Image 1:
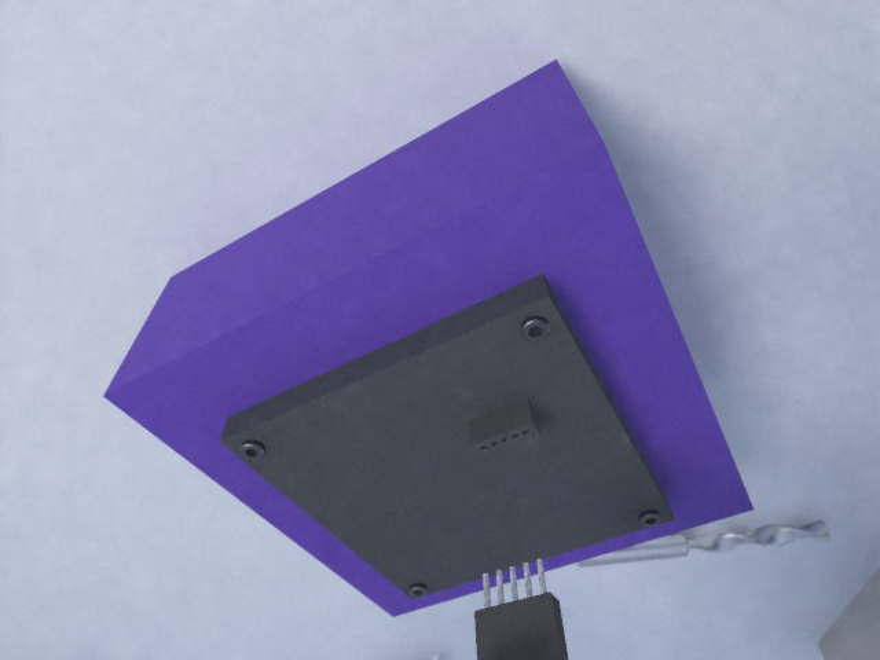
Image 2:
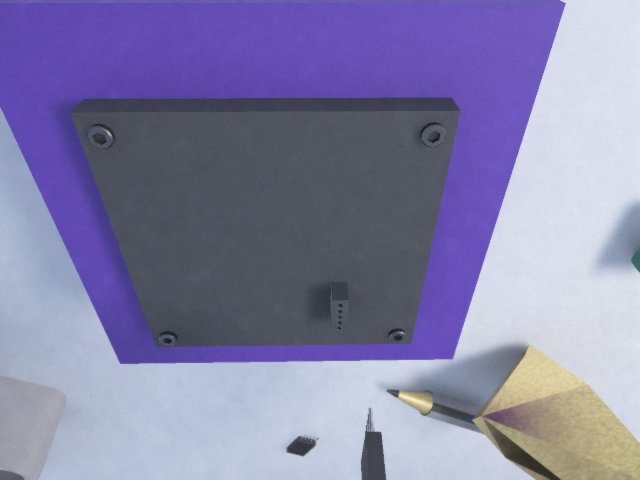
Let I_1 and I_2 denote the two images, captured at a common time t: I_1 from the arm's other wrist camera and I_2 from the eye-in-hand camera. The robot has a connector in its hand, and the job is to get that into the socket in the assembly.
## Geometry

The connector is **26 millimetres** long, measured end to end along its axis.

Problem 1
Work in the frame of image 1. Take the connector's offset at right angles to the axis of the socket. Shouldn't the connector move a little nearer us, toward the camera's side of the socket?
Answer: No

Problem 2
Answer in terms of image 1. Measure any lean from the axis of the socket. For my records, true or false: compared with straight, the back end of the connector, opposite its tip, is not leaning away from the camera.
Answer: False

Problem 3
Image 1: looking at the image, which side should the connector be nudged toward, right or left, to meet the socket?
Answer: right

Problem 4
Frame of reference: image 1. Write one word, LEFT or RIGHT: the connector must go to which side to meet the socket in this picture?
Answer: RIGHT
